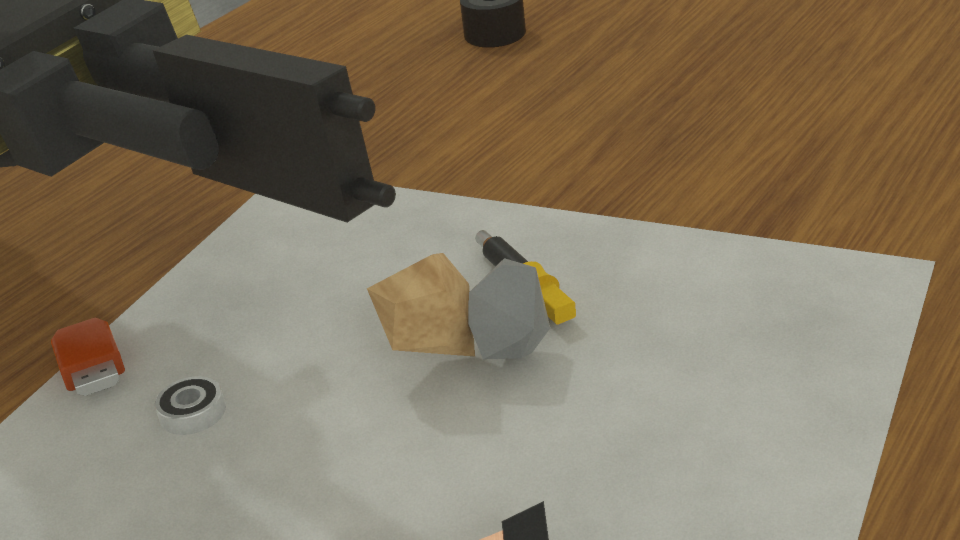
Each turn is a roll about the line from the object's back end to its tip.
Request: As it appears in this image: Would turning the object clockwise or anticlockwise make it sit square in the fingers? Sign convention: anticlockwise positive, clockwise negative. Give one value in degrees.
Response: 5

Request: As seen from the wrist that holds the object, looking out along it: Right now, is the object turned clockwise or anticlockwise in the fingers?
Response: anticlockwise

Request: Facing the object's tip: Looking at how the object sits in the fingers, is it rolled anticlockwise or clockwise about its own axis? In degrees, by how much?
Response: clockwise, 5 degrees
